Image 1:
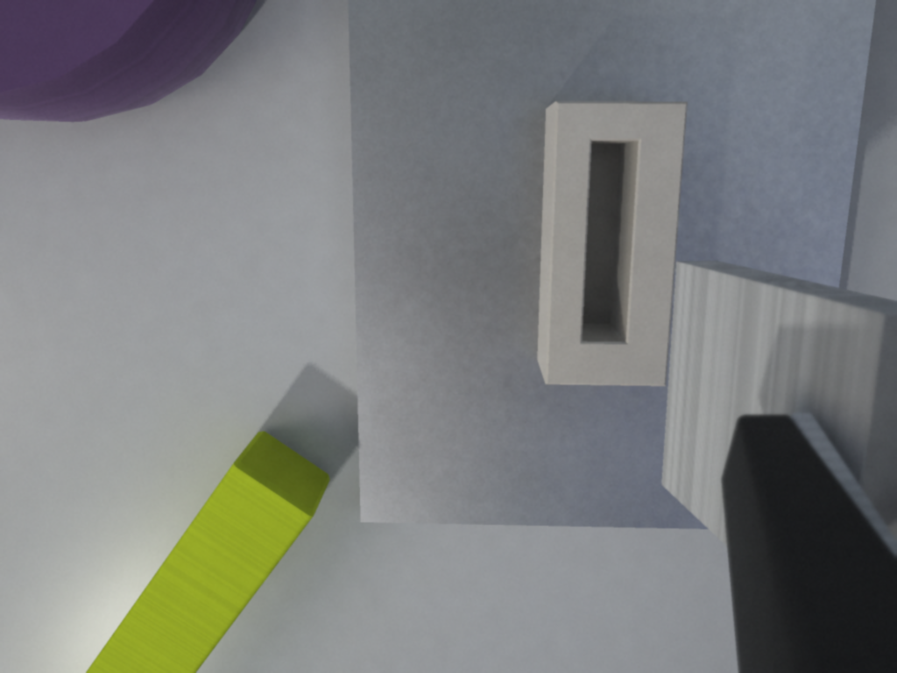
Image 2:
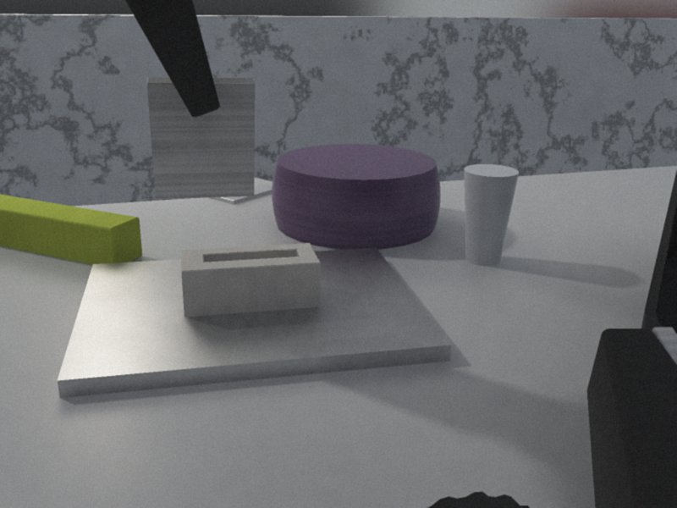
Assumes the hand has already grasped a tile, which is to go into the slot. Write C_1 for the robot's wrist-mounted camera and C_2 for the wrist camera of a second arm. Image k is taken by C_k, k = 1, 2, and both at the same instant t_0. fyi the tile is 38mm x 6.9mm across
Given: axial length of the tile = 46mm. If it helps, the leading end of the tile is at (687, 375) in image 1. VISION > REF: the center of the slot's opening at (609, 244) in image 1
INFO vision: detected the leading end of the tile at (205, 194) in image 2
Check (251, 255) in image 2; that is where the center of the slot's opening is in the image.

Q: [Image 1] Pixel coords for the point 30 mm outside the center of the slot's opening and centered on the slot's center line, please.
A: (643, 264)

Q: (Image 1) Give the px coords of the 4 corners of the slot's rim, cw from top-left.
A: (591, 140), (638, 140), (626, 342), (582, 341)

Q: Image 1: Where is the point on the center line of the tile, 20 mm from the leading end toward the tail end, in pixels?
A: (755, 413)

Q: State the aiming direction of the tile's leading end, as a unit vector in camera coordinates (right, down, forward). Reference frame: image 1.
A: [-0.15, -0.21, 0.97]

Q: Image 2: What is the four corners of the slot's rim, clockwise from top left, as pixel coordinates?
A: (203, 254), (296, 248), (300, 256), (204, 261)

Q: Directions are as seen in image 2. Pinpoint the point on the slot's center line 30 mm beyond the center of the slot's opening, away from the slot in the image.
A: (249, 186)

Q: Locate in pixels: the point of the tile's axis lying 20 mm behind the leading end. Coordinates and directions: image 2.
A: (203, 146)

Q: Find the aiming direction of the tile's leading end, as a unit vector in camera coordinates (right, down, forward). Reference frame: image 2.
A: [-0.07, 0.86, 0.51]

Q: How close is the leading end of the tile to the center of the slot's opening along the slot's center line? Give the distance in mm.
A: 30.1 mm

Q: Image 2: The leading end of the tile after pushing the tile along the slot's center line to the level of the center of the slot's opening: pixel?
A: (208, 265)

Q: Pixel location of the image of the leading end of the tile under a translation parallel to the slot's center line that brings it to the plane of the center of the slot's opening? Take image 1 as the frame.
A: (646, 334)

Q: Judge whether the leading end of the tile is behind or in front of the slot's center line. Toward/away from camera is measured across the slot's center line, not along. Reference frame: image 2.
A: In front

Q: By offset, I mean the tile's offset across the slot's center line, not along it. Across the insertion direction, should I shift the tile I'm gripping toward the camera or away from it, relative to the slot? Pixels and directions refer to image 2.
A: I should shift it away from the camera.

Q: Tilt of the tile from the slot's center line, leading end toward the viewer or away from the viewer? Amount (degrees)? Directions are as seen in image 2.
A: 10° away

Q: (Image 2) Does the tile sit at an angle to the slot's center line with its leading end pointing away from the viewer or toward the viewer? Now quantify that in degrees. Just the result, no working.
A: 10° away

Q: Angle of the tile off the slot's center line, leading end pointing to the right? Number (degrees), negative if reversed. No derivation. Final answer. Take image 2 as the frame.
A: -1

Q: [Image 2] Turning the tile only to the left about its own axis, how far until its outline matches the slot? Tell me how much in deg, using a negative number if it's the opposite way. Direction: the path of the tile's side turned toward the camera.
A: 0

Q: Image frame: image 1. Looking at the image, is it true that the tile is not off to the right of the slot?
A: No

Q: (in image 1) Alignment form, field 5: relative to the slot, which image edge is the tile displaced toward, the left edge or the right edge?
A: Right edge
